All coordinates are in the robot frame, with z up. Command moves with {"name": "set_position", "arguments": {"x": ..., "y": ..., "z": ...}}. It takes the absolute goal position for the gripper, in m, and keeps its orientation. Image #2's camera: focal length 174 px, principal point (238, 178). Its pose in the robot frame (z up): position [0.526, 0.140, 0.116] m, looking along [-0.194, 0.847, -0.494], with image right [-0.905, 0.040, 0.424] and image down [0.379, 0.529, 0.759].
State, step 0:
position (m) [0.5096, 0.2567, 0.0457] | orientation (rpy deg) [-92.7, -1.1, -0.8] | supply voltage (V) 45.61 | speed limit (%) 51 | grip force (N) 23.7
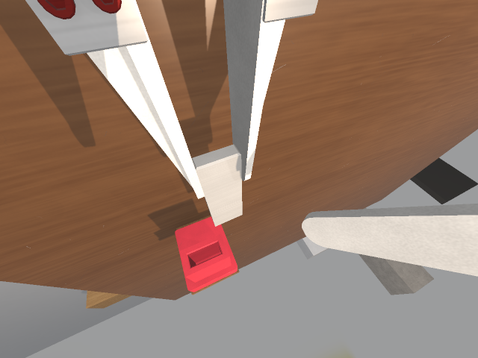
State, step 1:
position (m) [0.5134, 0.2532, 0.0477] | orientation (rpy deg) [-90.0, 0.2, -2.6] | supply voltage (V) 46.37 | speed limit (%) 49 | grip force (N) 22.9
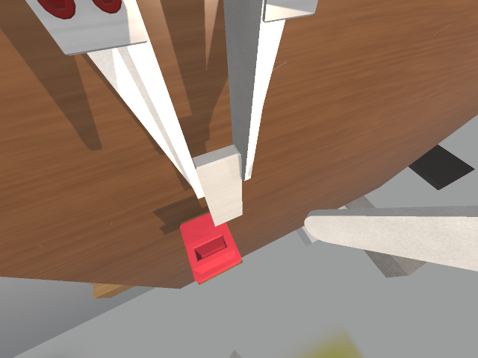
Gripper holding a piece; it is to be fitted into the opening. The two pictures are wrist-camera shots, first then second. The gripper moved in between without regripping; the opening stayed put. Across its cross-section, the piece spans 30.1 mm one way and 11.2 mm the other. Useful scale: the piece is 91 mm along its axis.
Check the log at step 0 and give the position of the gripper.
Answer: [0.5096, 0.2567, 0.0457]
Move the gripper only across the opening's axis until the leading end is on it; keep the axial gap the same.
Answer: {"name": "set_position", "arguments": {"x": 0.5408, "y": 0.2520, "z": 0.0655}}
